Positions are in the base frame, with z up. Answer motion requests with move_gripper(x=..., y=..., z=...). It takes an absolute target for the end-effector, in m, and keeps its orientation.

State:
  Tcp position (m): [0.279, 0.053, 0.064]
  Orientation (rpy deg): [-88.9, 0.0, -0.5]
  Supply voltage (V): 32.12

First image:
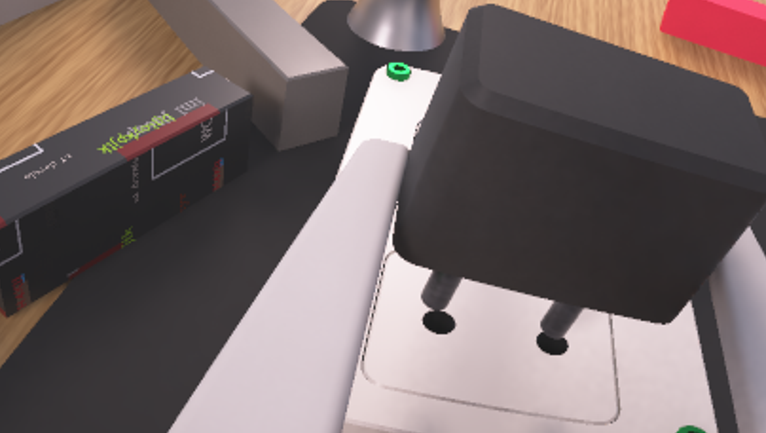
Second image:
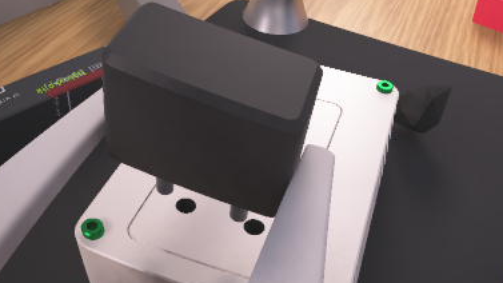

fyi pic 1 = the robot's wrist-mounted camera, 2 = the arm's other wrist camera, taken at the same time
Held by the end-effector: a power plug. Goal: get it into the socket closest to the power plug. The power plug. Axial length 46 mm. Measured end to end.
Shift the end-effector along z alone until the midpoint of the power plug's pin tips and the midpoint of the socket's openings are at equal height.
move_gripper(x=0.279, y=0.053, z=0.054)

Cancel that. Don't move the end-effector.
move_gripper(x=0.279, y=0.053, z=0.064)
